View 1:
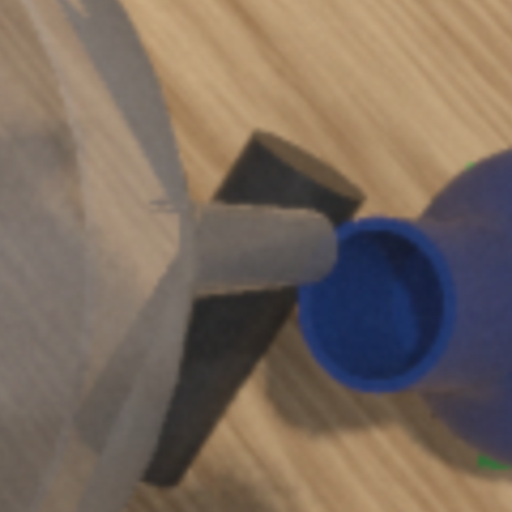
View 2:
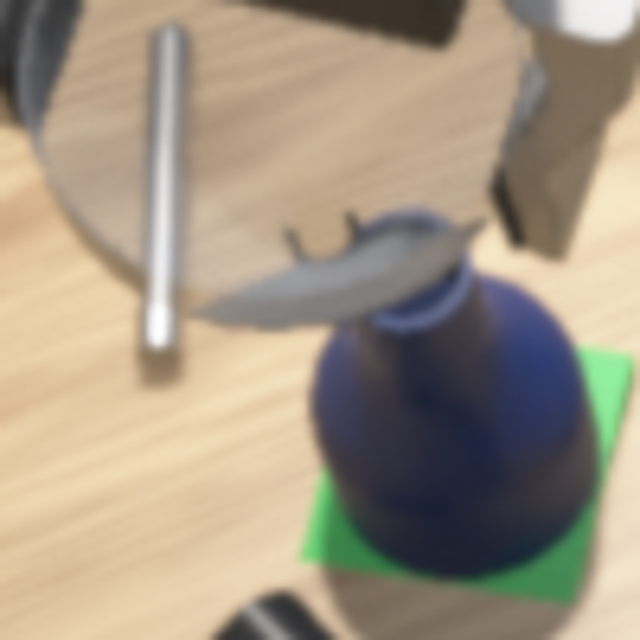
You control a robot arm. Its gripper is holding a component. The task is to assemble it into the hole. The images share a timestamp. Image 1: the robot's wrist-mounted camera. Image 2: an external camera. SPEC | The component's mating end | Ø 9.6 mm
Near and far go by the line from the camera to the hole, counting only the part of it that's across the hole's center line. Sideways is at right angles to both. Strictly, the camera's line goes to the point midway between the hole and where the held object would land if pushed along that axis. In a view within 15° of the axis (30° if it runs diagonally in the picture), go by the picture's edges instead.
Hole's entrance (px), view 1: (374, 304)
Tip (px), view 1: (306, 247)
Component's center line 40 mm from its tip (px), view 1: (55, 251)
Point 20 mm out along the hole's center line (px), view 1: (266, 303)
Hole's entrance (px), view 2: (405, 267)
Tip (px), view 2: (346, 308)
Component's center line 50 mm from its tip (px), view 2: (297, 144)
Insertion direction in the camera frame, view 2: [-0.01, 0.36, 0.93]
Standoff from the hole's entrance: 0.3 mm
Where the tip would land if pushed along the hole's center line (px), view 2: (346, 310)
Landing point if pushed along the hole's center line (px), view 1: (307, 247)
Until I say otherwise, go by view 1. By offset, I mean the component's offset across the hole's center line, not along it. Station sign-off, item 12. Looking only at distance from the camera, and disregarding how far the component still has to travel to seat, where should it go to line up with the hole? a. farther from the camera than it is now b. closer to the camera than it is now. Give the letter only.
b
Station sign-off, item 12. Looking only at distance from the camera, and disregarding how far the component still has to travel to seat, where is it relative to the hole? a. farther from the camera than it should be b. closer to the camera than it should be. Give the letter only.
a
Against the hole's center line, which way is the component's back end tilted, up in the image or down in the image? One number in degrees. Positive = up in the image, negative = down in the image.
-2
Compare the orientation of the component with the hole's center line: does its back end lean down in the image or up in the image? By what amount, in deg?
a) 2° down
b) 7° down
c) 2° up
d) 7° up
a
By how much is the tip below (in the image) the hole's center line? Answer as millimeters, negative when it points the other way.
-5.7
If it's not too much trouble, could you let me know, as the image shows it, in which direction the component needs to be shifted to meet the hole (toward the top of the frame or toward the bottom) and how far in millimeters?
Toward the bottom of the frame, 5.7 mm
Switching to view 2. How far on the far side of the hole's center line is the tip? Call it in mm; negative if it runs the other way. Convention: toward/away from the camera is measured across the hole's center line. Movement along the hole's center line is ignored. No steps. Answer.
-3.3
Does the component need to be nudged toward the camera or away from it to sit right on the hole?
Away from it
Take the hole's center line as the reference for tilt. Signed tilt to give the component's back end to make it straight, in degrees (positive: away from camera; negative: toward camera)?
+2°
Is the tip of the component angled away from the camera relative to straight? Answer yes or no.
yes
